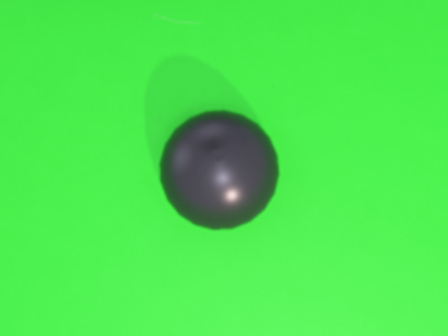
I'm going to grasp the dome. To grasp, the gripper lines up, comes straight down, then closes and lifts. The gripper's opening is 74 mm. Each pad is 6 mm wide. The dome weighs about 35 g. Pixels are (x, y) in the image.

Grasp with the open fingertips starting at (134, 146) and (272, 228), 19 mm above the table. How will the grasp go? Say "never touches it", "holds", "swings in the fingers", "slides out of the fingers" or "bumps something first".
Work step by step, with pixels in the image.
Way in: clear.
The fingers overlap it by 10 mm from their tips.
They meet a corner or a slope.
That's too steep for friction to hold.
Answer: slides out of the fingers
